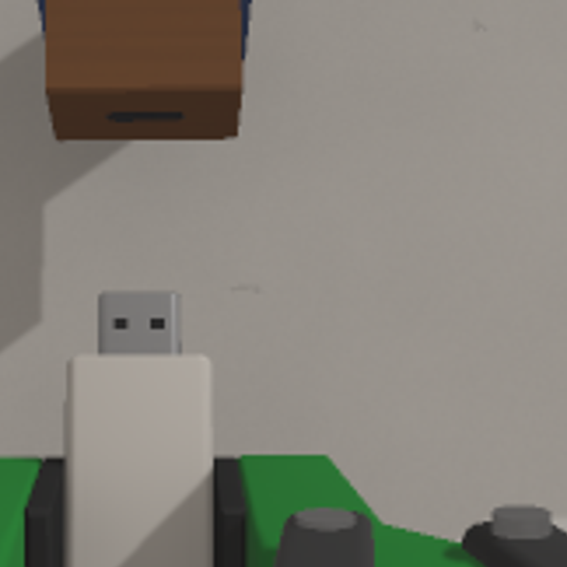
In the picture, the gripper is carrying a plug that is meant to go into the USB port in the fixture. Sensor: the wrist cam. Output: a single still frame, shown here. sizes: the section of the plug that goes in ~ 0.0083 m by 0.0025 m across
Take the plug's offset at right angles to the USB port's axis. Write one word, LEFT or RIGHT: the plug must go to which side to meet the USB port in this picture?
RIGHT
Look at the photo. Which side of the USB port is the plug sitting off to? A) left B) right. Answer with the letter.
A
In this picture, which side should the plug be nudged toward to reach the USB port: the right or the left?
It should be nudged toward the right.
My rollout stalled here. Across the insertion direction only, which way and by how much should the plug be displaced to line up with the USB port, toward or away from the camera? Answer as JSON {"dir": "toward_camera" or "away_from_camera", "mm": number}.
{"dir": "away_from_camera", "mm": 8.5}
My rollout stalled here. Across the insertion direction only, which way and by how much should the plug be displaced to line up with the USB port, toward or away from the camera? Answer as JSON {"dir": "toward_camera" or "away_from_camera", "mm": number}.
{"dir": "away_from_camera", "mm": 8.5}
